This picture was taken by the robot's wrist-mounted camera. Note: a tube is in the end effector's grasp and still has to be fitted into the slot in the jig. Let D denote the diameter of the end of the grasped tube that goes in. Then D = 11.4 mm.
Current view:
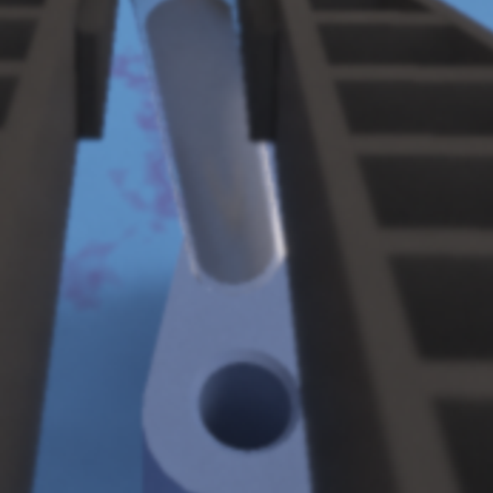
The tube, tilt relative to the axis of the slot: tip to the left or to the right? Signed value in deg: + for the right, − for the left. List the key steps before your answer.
Tip at (237, 259)
30 mm back along its center line: (198, 68)
If it were straight, that would be at (246, 83)
The difference has a component of 49.6 px to the left
At about 9.13 px/mm, that's 49.6 / 9.13 = 5.4 mm
Its upper end leans asin(5.4 / 30) = 10° that way, so its tip points to the right
So: +10
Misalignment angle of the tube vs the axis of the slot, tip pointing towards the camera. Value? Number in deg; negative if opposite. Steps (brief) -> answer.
If it were straight, the tube would be seen about 37° from end-on
It's seen about 42° from end-on
Its upper end leans 42 - 37 = 5° further from the camera, so its tip points nearer to the camera
So: +5
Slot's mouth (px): (245, 399)
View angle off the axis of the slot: 32°
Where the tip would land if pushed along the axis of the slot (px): (230, 399)
